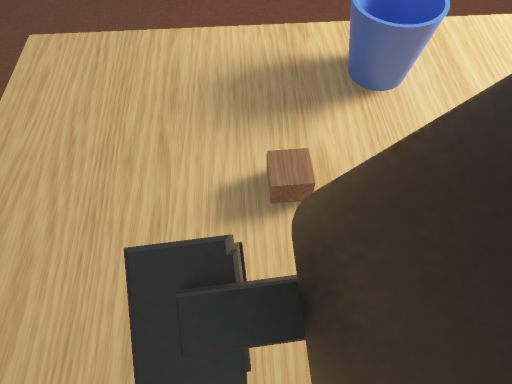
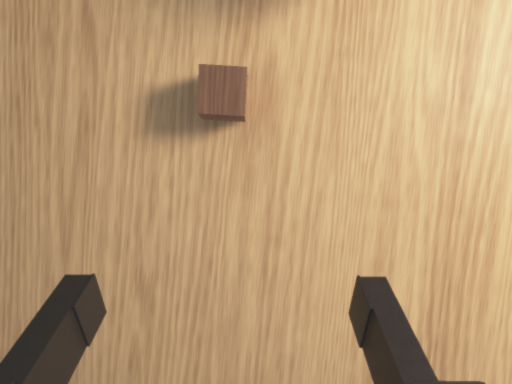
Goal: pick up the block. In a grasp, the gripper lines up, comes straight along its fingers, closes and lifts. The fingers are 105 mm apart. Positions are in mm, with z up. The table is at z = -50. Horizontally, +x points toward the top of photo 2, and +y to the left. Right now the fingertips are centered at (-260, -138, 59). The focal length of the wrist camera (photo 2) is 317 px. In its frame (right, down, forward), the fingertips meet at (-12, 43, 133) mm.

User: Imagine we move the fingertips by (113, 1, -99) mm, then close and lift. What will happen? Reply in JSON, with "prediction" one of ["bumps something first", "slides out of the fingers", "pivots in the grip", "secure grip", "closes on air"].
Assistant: {"prediction": "secure grip"}

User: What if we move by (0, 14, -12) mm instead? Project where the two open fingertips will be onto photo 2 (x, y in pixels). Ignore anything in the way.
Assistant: (83, 282) and (313, 284)

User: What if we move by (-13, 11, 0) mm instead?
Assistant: (75, 323) and (325, 324)

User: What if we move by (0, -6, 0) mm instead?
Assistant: (115, 293) and (366, 294)

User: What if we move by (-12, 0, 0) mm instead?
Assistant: (102, 320) and (351, 321)
